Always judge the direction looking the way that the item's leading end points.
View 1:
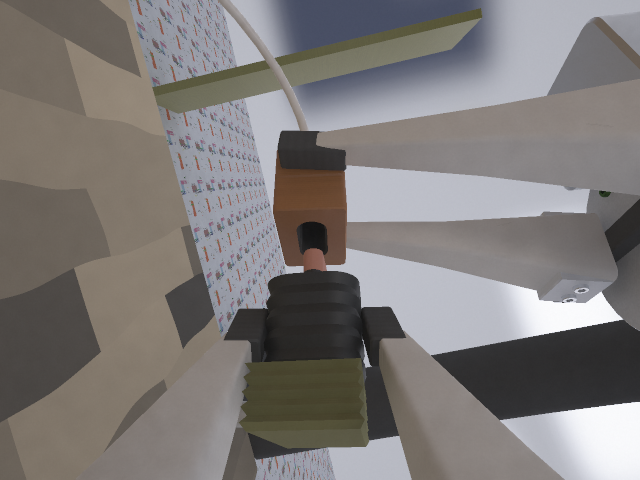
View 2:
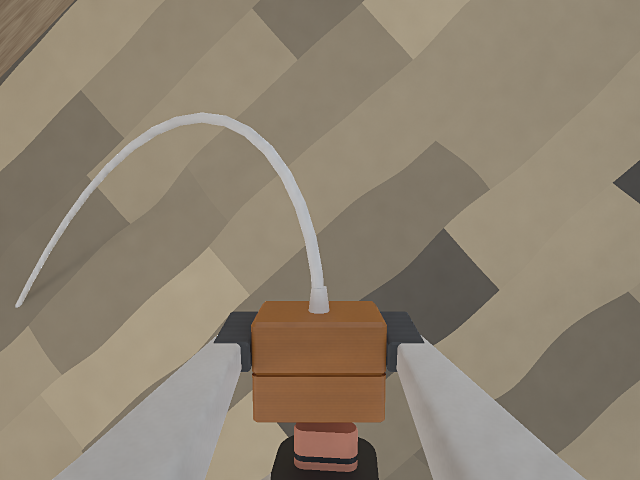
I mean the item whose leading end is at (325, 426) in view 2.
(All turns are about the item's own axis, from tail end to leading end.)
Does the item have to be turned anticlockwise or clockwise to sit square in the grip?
Clockwise
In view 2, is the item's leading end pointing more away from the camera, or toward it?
Toward
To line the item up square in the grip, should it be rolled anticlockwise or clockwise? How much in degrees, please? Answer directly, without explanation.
Clockwise, 8 degrees
